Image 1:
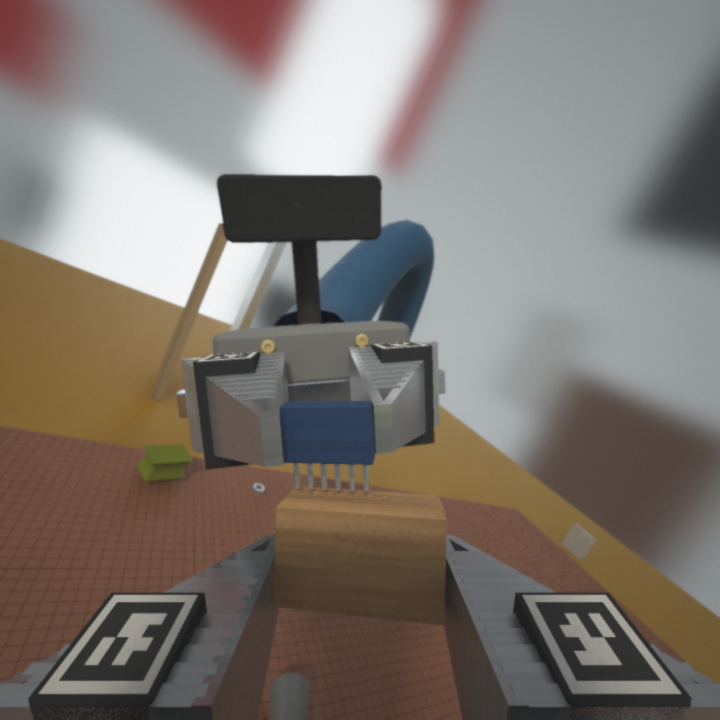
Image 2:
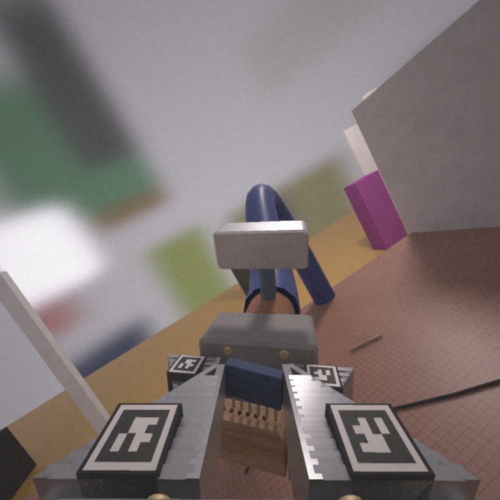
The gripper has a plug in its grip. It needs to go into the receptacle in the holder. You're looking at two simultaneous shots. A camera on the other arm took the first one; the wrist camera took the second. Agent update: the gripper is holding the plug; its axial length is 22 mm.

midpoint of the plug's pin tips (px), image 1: (331, 488)
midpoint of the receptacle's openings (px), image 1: (349, 495)
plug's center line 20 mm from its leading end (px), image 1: (326, 410)
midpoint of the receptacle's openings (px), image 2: (243, 413)
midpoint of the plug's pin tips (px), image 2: (254, 413)
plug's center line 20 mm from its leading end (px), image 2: (253, 371)
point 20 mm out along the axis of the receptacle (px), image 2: (237, 378)
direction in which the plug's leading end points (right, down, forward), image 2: [0.01, 0.97, 0.26]
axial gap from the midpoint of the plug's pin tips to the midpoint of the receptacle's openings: 1 mm
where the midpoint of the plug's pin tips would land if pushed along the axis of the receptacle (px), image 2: (254, 415)
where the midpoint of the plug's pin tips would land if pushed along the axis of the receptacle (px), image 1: (331, 494)

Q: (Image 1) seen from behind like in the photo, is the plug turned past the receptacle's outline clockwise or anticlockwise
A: clockwise

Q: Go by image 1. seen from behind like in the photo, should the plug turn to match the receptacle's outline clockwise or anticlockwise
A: anticlockwise

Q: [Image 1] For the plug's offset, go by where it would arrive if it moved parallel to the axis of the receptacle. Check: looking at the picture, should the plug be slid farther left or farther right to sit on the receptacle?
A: Farther right

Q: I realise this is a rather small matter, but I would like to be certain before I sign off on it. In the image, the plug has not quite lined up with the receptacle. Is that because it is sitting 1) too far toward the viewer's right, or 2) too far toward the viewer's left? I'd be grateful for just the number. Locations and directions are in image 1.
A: 2

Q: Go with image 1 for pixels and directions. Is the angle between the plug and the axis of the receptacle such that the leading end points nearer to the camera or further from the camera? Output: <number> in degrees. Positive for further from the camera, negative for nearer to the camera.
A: 8

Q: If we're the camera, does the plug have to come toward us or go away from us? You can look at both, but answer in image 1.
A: toward us

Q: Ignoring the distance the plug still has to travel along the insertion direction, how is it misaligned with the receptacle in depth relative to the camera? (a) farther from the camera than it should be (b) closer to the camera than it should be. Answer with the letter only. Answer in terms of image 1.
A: a

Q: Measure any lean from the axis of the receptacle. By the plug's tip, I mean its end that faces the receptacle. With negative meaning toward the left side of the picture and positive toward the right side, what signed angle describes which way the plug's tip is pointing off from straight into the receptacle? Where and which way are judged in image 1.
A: +5°

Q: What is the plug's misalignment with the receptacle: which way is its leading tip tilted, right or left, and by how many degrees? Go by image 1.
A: Right, 5 degrees

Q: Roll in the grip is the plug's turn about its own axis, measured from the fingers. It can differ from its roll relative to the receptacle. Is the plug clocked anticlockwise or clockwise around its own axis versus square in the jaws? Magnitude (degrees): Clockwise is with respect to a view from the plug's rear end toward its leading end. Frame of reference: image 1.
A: clockwise, 19°

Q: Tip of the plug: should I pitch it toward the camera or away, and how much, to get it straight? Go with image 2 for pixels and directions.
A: Away, 6°

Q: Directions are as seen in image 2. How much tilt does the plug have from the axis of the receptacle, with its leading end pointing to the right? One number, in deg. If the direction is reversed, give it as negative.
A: -7

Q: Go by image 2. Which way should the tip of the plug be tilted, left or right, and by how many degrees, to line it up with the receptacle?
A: Right, 7 degrees
